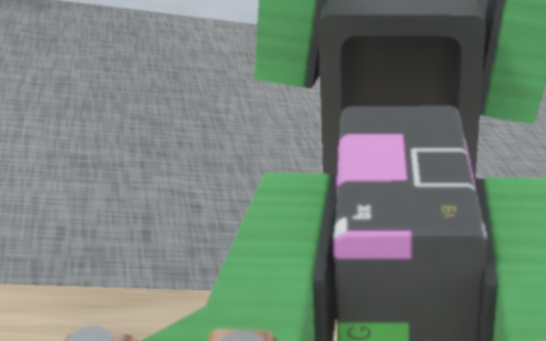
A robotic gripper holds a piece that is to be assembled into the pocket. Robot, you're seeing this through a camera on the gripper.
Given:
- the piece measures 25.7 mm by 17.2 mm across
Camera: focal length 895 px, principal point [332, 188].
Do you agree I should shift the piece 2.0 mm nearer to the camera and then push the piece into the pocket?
No. Swing the piece's tail end 3 deg to the left, pivoting on its leading end. Then make that move, and slide it straight in.
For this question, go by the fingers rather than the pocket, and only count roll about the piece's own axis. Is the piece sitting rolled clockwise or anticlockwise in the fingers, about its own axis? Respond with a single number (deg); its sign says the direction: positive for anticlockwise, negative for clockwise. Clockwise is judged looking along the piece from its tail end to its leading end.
0
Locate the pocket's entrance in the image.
[399, 115]
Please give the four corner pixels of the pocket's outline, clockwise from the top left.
[340, 35], [462, 36], [454, 188], [342, 186]
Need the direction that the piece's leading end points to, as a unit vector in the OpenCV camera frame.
[0.03, -0.50, 0.87]
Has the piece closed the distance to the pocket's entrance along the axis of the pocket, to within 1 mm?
no
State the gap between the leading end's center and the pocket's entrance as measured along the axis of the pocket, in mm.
19.8 mm
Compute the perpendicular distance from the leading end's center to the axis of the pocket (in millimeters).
2.0 mm
